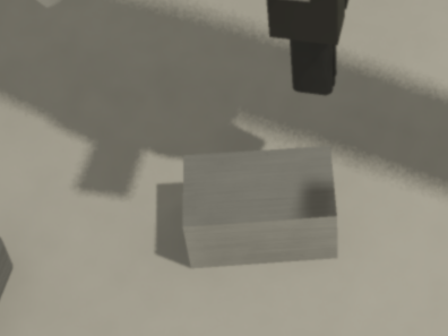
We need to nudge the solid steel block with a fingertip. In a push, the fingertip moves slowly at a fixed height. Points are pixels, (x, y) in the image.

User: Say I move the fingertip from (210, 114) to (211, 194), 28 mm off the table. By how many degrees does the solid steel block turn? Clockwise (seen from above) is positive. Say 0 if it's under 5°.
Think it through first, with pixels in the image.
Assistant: In the image, it goes mostly down.
The center of mass is at (260, 207). Projected to the push's height, it's at (259, 197).
The push's line passes left of the center of mass.
Pushing down, left of the center of mass, turns it counterclockwise.
Answer: -30
